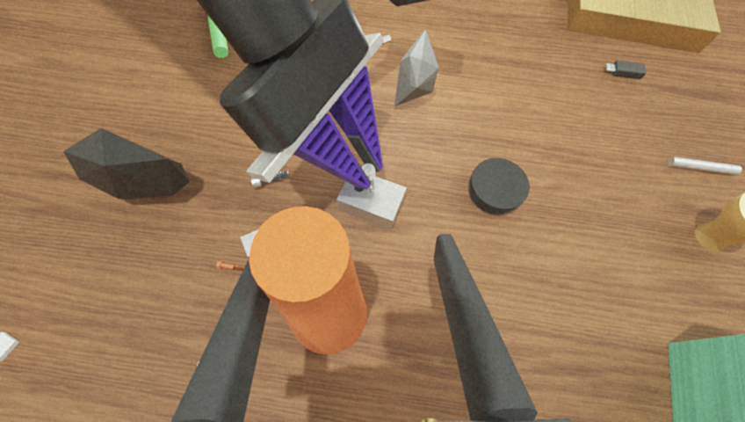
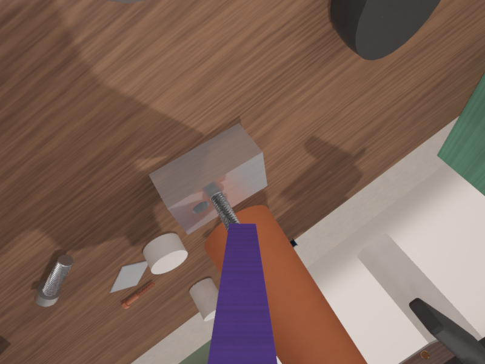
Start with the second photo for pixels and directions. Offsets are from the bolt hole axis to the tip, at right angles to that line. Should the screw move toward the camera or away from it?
away
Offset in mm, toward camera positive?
1.7 mm
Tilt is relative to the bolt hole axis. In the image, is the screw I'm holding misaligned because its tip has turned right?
Yes
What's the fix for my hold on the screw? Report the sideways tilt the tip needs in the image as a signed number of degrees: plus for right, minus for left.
-4°
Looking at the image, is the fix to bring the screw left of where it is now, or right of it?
The fix is to bring it left.
